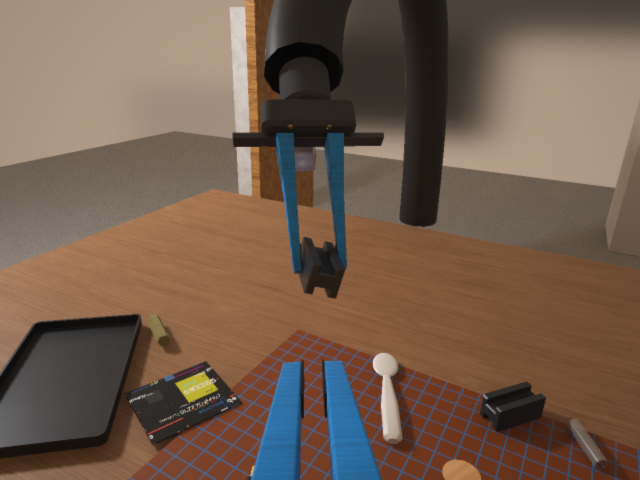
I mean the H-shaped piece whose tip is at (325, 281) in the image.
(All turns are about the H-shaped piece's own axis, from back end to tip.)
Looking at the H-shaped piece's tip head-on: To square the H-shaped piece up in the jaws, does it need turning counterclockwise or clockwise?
Counterclockwise

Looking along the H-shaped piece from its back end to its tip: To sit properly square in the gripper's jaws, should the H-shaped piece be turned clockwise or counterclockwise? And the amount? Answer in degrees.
Clockwise, 15°

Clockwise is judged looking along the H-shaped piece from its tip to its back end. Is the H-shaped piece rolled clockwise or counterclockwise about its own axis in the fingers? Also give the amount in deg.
Clockwise, 15°

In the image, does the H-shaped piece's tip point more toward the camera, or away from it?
Toward
